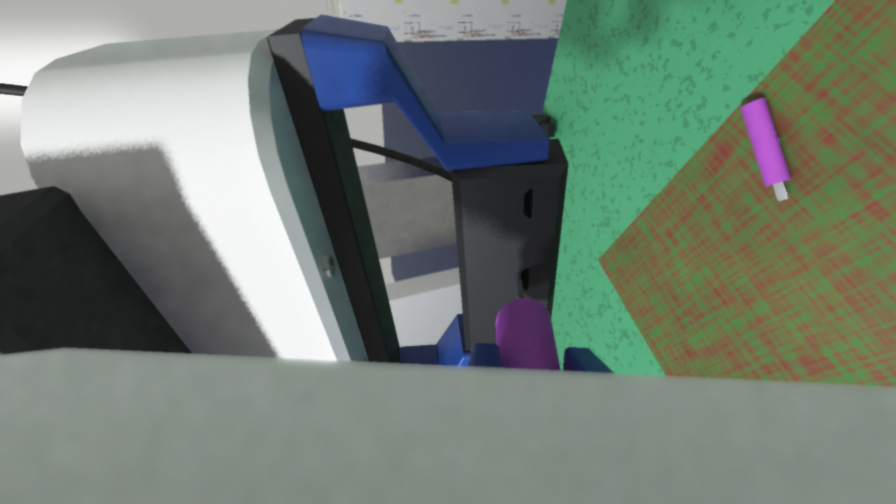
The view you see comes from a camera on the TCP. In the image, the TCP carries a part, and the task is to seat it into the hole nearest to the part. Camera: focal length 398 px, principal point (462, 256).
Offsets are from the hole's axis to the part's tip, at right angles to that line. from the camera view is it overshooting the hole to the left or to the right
to the left
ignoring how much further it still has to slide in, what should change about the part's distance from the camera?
make it closer
